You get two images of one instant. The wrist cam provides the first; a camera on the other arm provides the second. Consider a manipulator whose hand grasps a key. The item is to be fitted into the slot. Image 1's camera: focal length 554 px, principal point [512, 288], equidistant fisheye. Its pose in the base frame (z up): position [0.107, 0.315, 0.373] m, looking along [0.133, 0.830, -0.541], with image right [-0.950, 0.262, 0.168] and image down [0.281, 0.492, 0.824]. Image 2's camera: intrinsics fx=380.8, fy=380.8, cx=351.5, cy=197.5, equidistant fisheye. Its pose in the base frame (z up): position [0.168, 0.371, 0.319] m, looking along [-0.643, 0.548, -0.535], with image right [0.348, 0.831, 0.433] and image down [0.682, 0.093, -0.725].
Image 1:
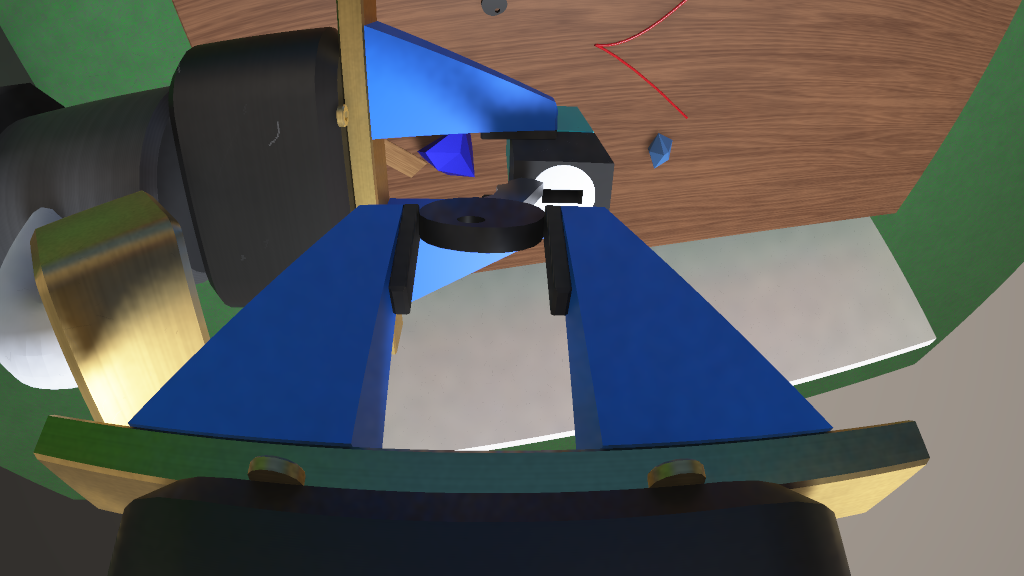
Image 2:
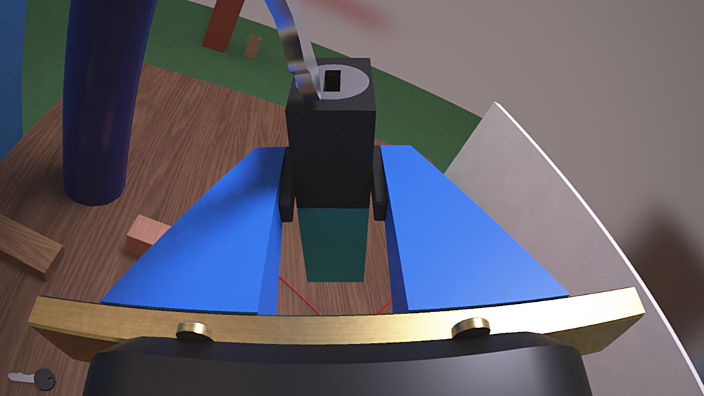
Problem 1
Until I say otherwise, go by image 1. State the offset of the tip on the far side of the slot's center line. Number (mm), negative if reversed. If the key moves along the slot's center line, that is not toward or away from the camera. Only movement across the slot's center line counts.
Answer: -5.0

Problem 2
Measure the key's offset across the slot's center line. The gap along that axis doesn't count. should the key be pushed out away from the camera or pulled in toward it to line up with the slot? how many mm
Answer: pushed out away from the camera, 5.0 mm

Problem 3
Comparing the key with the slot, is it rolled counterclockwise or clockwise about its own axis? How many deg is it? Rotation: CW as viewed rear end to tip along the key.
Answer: 0°

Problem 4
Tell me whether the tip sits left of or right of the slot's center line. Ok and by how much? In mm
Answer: left, 6.7 mm

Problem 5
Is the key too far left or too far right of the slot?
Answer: left

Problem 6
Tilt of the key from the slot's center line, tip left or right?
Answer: right

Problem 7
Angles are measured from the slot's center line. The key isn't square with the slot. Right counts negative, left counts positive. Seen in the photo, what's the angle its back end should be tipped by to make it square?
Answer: -12°

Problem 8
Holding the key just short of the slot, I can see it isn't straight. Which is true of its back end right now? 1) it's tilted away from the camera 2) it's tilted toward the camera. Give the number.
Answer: 2

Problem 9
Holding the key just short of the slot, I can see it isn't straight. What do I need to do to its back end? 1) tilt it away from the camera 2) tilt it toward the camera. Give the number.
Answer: 1

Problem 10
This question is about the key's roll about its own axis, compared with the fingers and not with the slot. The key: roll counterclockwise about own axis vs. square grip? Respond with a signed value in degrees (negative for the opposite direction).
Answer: -1
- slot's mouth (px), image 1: [562, 196]
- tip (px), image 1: [526, 184]
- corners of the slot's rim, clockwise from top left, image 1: [542, 188], [583, 190], [582, 203], [541, 202]
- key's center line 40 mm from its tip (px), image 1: [467, 234]
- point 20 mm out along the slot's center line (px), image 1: [575, 237]
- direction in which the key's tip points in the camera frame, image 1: [0.23, -0.35, 0.91]
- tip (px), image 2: [313, 96]
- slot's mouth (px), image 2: [332, 80]
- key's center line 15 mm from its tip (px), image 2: [290, 27]
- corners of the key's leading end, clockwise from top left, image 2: [306, 92], [320, 90], [320, 100], [305, 102]
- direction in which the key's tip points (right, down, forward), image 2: [0.15, 0.46, 0.87]
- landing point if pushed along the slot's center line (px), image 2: [313, 102]
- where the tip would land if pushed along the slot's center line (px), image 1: [526, 182]

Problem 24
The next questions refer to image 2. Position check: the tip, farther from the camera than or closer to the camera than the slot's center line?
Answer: closer

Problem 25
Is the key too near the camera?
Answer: Yes

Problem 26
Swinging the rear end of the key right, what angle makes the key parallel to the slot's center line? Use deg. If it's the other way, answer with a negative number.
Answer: +10

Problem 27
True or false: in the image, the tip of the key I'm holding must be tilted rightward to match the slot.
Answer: False

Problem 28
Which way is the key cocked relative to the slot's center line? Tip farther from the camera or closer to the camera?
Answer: farther

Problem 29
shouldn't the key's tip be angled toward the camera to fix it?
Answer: yes
